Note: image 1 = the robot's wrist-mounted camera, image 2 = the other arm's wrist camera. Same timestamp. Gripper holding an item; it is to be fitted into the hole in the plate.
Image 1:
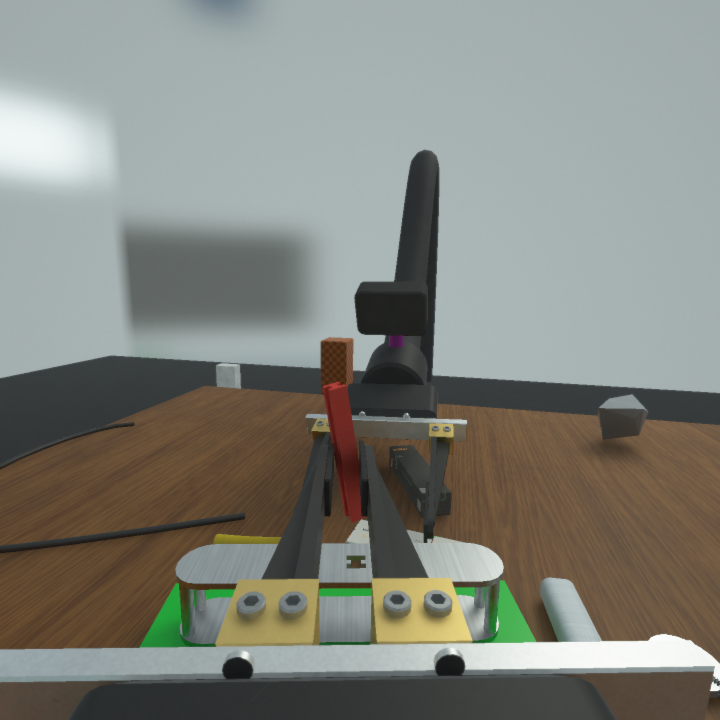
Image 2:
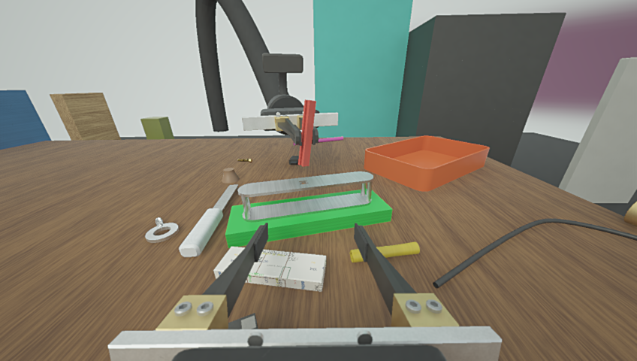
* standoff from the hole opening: 18.9 mm

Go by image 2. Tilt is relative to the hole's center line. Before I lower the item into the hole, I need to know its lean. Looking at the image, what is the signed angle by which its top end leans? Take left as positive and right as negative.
-8.3°

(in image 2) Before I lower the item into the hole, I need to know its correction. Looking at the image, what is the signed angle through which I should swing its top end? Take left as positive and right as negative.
8.3°
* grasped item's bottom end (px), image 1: [355, 515]
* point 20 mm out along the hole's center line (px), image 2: [302, 163]

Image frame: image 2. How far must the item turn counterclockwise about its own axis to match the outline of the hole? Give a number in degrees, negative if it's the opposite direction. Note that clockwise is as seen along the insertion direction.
-27.3

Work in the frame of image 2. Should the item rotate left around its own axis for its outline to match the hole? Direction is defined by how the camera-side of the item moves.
yes
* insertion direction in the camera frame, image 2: [0.01, 0.91, 0.40]
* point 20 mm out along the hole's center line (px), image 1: [356, 517]
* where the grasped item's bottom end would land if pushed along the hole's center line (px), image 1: [355, 556]

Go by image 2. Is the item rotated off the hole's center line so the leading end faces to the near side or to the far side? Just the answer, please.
near side

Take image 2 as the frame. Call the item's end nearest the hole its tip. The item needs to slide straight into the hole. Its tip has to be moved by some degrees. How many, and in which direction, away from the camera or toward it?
5.0 degrees, away from the camera.
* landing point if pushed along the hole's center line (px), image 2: [304, 183]

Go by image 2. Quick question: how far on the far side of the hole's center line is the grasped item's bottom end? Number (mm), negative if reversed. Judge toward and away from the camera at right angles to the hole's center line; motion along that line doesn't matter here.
-3.4

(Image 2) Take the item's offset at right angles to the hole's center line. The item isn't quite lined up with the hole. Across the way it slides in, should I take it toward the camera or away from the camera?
away
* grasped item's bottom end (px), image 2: [303, 165]
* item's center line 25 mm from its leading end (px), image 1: [347, 461]

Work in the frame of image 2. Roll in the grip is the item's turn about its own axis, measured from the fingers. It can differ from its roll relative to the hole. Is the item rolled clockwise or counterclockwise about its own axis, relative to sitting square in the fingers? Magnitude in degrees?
27.6° counterclockwise
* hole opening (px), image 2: [303, 182]
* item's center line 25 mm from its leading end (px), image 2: [306, 138]
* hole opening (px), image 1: [356, 561]
